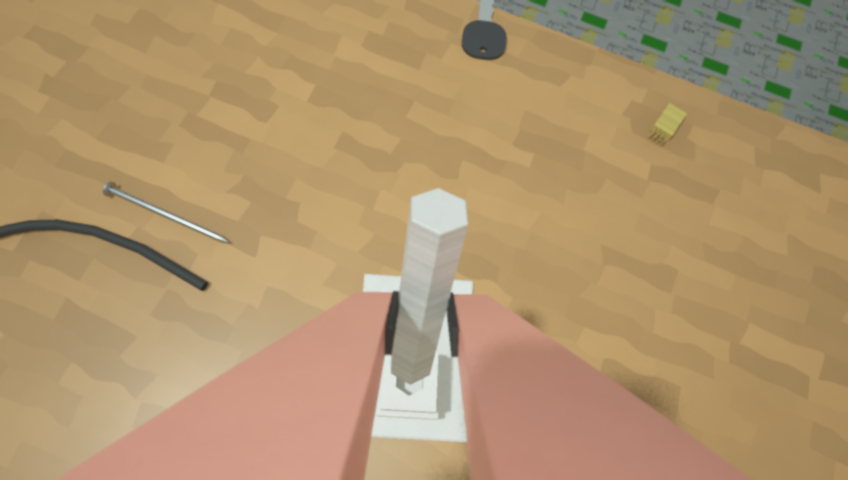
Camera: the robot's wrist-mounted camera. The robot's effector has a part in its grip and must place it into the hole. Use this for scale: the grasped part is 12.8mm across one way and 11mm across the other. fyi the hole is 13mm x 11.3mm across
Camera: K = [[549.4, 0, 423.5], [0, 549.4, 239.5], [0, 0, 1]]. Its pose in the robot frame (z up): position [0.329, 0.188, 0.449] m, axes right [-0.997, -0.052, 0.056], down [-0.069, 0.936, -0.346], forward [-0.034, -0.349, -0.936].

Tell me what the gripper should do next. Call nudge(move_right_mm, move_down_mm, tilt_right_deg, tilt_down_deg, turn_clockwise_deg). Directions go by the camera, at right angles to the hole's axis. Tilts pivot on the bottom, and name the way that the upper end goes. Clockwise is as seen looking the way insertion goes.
nudge(2.2, -3.6, -3, 21, 2)
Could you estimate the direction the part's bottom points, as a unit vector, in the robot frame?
[0.04, 0.36, -0.93]
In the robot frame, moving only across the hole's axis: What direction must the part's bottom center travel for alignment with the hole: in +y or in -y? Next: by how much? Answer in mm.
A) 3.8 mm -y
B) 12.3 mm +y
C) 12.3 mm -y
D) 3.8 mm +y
A
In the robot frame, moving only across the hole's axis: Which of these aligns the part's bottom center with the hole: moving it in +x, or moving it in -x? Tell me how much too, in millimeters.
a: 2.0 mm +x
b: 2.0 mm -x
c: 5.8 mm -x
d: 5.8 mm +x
b
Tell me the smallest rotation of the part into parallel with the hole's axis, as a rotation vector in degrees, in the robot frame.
[-21, 2, 0]
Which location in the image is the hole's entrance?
(409, 379)
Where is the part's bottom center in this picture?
(410, 364)
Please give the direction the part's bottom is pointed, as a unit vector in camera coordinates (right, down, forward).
[-0.11, 0.66, 0.74]
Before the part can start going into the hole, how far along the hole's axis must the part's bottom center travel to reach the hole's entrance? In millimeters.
Can't tell exactly when looking along the axis: roughly 66 to 91 mm. A look from the side would help.
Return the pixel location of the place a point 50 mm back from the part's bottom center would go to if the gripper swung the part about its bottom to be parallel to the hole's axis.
(418, 329)
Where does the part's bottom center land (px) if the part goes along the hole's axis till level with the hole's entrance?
(404, 388)
